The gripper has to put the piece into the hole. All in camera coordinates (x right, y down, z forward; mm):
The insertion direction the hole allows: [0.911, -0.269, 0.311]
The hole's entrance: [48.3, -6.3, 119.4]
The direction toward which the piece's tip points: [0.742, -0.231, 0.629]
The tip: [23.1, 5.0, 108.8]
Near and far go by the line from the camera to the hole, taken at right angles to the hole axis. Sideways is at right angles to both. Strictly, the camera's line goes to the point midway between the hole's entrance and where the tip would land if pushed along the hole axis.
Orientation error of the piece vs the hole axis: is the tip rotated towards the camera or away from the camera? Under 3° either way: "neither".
away
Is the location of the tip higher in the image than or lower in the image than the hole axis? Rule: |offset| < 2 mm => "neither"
lower
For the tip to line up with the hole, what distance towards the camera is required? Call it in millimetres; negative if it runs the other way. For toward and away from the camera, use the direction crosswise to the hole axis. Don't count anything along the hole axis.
-1
